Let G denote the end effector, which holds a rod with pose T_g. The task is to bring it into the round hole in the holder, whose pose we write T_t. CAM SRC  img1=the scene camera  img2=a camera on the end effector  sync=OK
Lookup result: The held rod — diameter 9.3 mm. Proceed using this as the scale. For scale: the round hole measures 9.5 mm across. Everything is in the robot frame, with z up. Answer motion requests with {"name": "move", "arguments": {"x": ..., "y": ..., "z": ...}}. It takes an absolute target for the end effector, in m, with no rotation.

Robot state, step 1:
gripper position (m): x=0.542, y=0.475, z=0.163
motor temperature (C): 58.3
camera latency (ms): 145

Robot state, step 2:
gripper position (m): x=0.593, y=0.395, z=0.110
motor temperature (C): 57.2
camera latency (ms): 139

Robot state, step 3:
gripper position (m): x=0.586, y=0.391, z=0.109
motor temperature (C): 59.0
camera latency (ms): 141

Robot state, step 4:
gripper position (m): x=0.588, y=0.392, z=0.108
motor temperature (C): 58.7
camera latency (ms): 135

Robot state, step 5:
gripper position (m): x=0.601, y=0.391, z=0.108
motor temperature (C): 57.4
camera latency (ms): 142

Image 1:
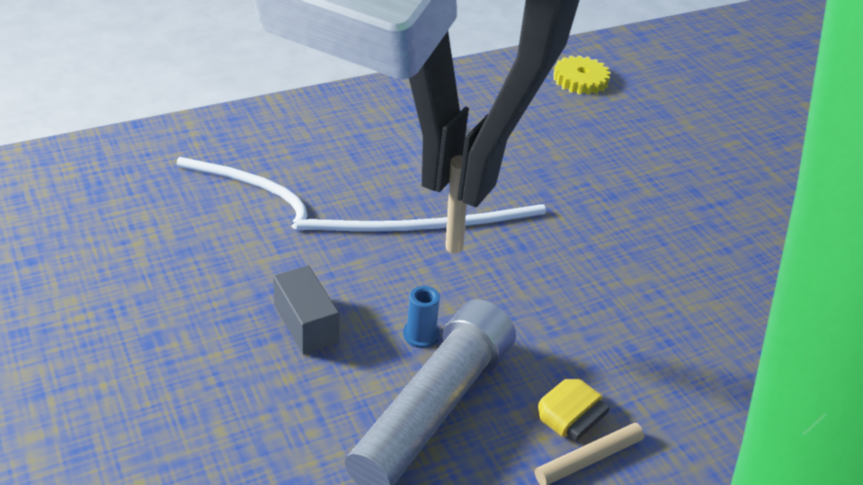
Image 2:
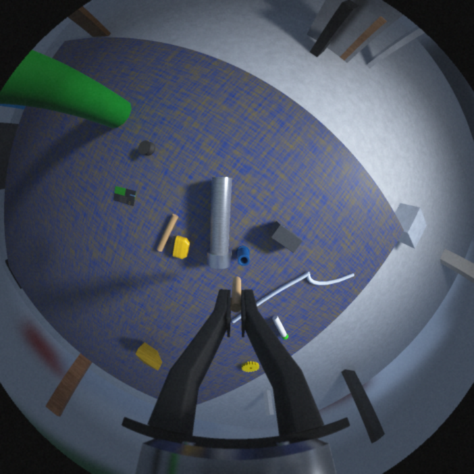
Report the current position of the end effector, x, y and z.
x=0.601, y=0.391, z=0.108
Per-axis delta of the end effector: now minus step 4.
x=0.013, y=-0.001, z=0.000
